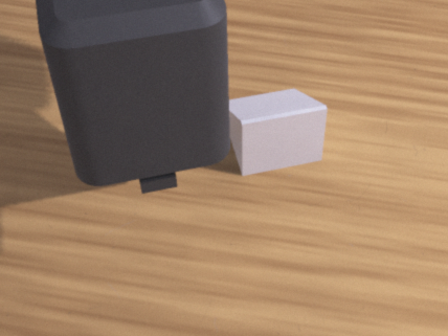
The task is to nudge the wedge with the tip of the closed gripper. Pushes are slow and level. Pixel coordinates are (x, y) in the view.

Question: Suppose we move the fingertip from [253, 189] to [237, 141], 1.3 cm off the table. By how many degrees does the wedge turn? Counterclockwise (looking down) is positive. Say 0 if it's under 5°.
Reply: -38

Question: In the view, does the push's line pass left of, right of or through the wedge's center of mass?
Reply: Left of it

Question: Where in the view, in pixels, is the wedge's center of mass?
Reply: [273, 124]

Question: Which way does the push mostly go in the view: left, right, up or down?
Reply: up
